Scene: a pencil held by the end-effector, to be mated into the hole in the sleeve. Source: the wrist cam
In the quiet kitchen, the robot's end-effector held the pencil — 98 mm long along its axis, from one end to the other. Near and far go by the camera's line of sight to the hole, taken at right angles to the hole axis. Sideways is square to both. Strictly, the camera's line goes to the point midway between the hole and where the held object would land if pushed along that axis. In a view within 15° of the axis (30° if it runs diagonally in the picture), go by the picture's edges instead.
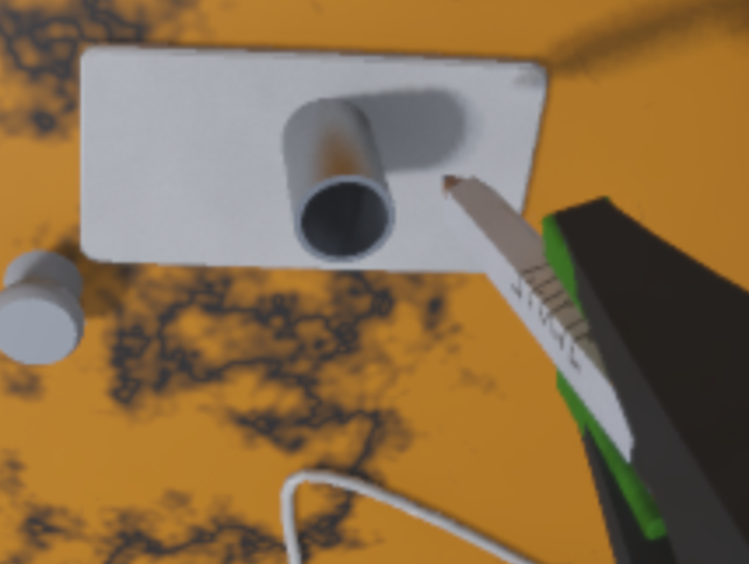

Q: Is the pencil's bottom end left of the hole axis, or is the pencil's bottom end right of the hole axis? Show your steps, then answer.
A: Leading end at (445, 177), hole at (344, 220)
Gap along the axis ≈ 1.3 mm
Pushed straight in, it lands at (443, 173)
Its miss has a component of 108.1 px right
Scale that way ≈ 5.76 px/mm
Offset = 108.1 / 5.76 = 18.8 mm
So: right

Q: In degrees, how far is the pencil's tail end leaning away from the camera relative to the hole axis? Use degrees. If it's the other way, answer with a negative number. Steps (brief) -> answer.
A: Leading end at (445, 177)
50 mm back along its center line: (547, 293)
If it were straight, that would be at (512, 365)
The difference has a component of 52.6 px closer to the camera
At about 5.73 px/mm, that's 52.6 / 5.73 = 9.2 mm
Its tail end leans asin(9.2 / 50) = 11° that way, so its leading end points farther from the camera
So: -11

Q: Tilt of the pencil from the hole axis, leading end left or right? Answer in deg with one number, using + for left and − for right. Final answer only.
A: 8

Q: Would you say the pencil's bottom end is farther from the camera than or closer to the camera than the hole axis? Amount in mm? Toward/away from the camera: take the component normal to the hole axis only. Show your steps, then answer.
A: Leading end at (445, 177), hole at (344, 220)
Gap along the axis ≈ 1.3 mm
Pushed straight in, it lands at (443, 173)
Its miss has a component of 15.6 px closer to the camera
Scale that way ≈ 4.9 px/mm
Offset = 15.6 / 4.9 = 3.2 mm
So: closer, 3.2 mm

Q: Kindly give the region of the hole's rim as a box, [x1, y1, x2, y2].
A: [300, 182, 388, 256]

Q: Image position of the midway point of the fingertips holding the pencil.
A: (582, 297)

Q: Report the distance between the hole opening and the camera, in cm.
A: 20.0 cm

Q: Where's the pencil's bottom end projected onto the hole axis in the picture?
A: (345, 224)
